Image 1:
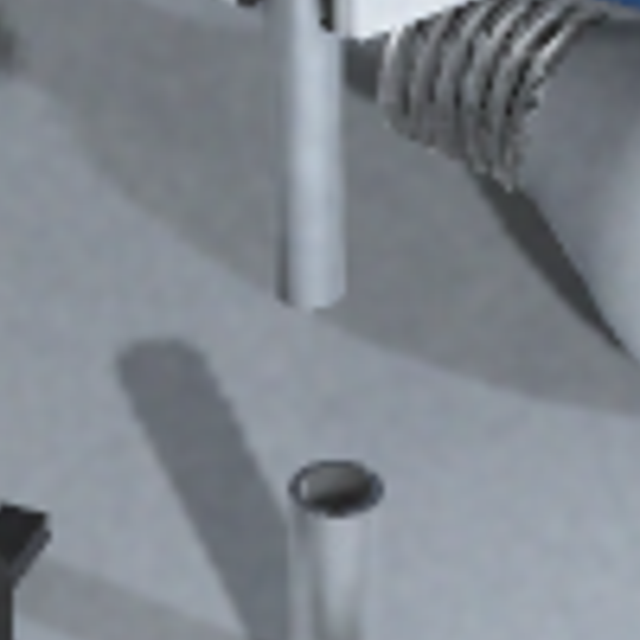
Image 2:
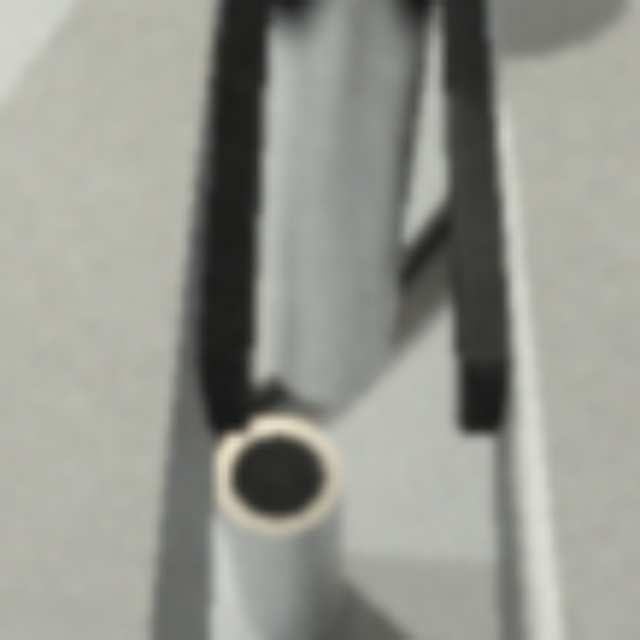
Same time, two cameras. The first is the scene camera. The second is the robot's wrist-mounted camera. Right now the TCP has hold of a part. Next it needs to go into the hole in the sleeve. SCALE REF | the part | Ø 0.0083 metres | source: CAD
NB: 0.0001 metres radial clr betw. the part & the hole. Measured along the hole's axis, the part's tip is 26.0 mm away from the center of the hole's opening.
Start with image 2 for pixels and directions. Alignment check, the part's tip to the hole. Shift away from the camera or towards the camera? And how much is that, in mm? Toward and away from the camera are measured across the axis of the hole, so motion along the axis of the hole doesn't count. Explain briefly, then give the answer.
Image 2: leading end at (329,352), hole at (277,475)
Image 1: leading end at (309,288), hole at (336,488)
Let g be the gap along the axis, d the offset away from image 2's camera, and s the offset to the right in image 2
s ≈ 4.6 mm
In image 2 it looks 8.4 mm out along the axis: 0.4 g + 0.92 d - 0.04 s = 8.4
In image 1 it looks 22.7 mm out along the axis: 0.8 g - 0.57 d + 0.22 s = 22.7
Solving: g = 25.8 mm, d = -1.9 mm
Answer: 1.9 mm away
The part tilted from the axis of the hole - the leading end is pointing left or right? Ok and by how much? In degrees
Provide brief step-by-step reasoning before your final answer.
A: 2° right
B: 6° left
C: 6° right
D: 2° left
Leading end at (329,352)
30 mm back along its center line: (346,98)
If it were straight, that would be at (323,95)
The difference has a component of 22.2 px right
At about 18.4 px/mm, that's 22.2 / 18.4 = 1.2 mm
Its tail end leans asin(1.2 / 30) = 2° that way, so its leading end points left
Answer: D
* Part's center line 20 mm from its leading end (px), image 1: (305,138)
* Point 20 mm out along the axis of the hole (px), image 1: (339,349)
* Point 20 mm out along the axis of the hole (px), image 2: (267,371)
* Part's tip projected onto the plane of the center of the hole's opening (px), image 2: (332,491)
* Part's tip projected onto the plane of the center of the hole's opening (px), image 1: (305,470)
